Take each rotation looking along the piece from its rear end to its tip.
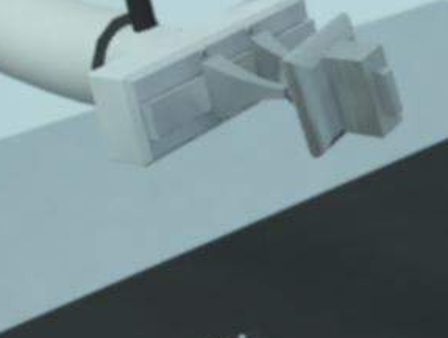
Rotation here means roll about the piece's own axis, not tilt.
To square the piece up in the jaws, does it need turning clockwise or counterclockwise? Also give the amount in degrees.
9° counterclockwise
